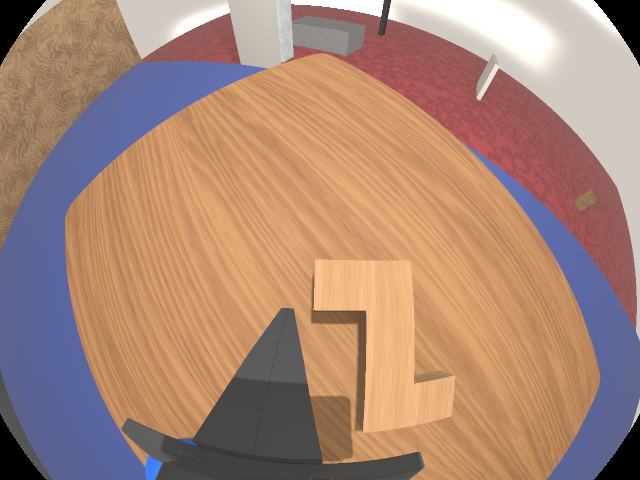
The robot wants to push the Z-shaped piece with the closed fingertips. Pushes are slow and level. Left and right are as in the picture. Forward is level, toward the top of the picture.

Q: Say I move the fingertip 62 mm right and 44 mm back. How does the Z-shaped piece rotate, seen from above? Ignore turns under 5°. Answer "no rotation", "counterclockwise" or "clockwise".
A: counterclockwise
